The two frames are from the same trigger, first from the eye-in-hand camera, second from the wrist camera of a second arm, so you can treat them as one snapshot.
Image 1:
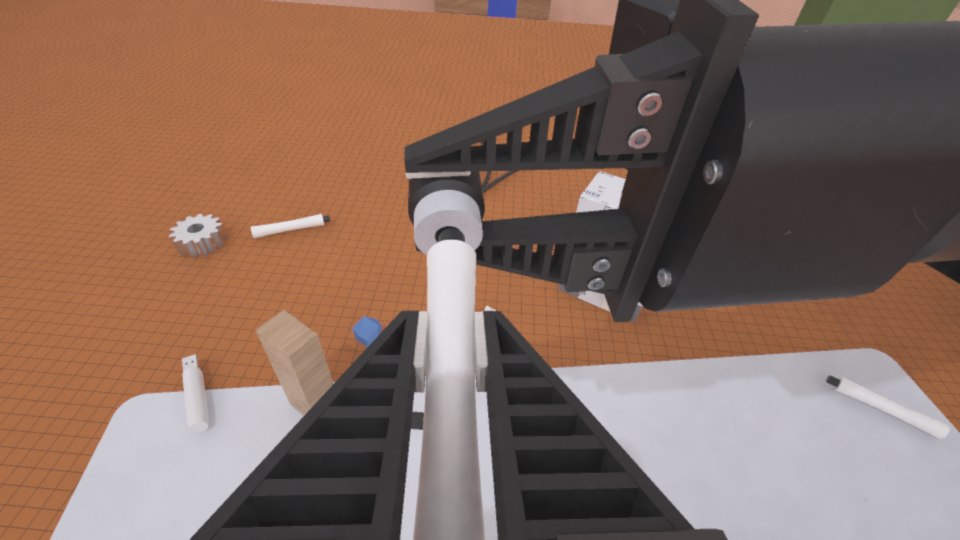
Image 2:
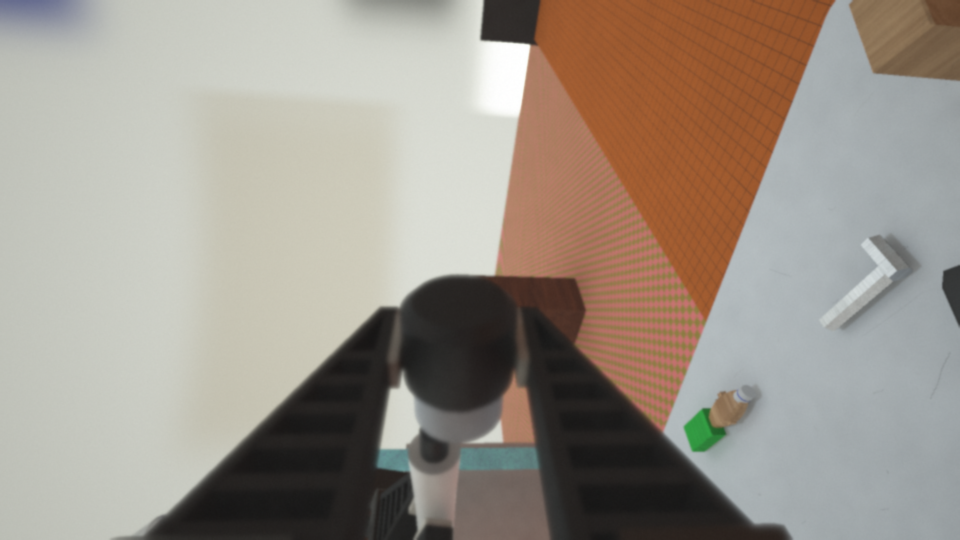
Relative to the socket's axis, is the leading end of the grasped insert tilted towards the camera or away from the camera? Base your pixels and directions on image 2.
towards
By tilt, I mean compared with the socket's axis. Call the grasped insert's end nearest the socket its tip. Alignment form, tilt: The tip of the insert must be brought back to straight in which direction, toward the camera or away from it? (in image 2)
The tip must be brought back 3° away from the camera.
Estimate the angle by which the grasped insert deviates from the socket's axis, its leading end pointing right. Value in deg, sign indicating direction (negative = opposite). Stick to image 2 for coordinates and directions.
+1
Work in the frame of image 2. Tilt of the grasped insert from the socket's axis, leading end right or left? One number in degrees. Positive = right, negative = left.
+1
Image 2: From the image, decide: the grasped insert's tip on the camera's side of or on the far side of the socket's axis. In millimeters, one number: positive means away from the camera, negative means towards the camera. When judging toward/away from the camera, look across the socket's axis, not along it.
-0.5
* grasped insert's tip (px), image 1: x=451, y=237
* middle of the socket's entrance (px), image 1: x=448, y=236
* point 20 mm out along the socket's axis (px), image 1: x=453, y=302
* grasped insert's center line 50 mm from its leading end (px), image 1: x=449, y=471
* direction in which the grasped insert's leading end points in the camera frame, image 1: [-0.04, -0.72, 0.69]
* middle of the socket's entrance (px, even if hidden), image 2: x=458, y=406
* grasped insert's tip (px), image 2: x=434, y=430
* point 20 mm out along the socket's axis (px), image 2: x=458, y=476
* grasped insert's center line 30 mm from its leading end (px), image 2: x=435, y=516
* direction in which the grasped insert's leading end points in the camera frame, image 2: [0.04, -0.84, -0.54]
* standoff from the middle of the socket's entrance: 5.4 mm
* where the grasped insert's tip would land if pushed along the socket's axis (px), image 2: x=433, y=409
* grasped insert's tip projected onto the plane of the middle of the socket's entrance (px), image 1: x=450, y=221
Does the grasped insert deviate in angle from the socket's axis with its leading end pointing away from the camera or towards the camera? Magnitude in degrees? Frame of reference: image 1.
away, 1°
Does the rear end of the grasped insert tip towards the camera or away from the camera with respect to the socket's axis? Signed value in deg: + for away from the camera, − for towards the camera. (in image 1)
-1
